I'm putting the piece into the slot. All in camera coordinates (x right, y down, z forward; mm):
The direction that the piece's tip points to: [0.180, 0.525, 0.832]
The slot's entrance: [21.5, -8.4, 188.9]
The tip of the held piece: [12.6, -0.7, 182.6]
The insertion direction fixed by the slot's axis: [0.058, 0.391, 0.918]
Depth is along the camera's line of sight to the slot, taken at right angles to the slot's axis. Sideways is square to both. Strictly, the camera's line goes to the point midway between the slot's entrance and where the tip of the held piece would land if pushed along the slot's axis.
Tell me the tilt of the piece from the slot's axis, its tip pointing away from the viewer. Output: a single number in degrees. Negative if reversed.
-8
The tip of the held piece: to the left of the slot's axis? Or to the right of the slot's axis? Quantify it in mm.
Left, 7.7 mm
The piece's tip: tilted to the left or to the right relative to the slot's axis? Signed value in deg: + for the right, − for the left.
8
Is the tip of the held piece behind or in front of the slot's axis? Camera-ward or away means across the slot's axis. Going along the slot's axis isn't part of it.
In front
